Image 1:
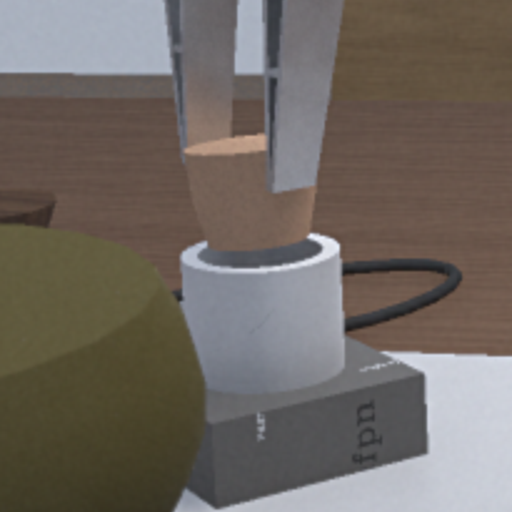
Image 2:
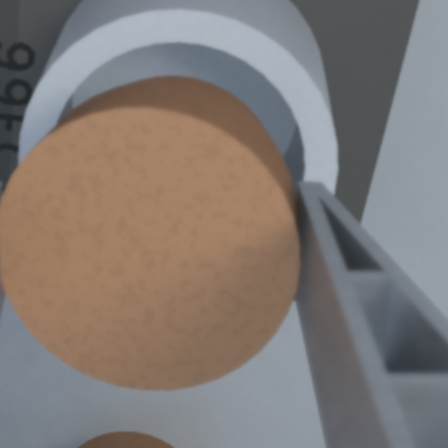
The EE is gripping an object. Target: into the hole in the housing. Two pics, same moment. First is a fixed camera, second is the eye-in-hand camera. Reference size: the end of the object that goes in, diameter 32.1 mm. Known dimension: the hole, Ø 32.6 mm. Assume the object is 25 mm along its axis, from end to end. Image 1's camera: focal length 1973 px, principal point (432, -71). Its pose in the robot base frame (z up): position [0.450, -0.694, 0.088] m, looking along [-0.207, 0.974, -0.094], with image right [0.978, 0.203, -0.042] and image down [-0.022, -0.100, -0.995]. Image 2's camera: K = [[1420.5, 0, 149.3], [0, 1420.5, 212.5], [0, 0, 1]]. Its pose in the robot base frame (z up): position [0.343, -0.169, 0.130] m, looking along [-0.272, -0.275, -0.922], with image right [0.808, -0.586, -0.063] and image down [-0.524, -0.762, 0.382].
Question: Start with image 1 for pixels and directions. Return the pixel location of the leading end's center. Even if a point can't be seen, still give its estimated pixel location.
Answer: (259, 240)
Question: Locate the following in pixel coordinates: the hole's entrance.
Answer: (260, 251)
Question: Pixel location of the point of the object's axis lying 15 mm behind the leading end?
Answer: (253, 182)
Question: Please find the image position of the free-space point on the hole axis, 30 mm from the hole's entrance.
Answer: (254, 136)
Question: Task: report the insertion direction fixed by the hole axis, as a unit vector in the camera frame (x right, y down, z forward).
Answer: [0.04, 0.99, 0.09]
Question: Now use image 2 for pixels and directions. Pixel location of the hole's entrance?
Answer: (177, 165)
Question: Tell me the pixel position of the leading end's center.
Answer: (175, 175)
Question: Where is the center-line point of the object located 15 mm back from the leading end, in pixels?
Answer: (158, 220)
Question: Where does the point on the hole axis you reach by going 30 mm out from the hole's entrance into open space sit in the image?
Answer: (164, 262)
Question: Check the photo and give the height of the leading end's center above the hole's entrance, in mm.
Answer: 3
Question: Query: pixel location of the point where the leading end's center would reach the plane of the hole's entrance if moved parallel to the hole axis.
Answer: (176, 167)
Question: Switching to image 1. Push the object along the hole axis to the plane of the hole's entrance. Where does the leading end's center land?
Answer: (259, 251)
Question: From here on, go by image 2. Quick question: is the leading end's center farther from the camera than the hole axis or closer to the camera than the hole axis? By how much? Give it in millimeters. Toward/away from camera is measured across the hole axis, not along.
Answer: 0 mm
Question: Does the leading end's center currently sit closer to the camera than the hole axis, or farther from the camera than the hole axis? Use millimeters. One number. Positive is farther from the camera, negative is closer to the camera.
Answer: 0
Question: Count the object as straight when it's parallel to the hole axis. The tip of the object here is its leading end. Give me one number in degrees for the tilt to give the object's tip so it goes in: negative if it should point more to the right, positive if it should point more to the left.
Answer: +5°
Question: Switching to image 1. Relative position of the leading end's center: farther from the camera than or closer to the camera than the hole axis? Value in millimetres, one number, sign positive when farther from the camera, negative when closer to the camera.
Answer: 0
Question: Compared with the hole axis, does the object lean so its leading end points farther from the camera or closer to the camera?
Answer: Closer
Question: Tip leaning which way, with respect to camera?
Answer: Toward the camera.
